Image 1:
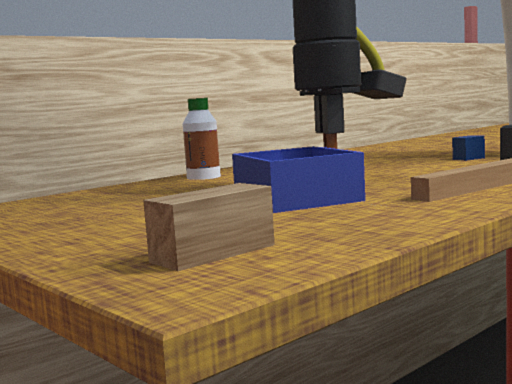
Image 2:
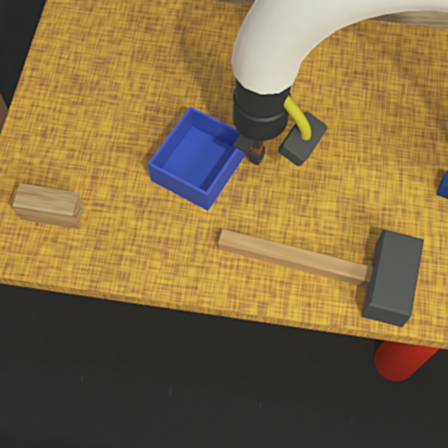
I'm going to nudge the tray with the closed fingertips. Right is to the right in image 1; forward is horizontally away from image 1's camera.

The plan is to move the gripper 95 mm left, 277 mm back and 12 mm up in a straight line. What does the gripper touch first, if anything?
The tray
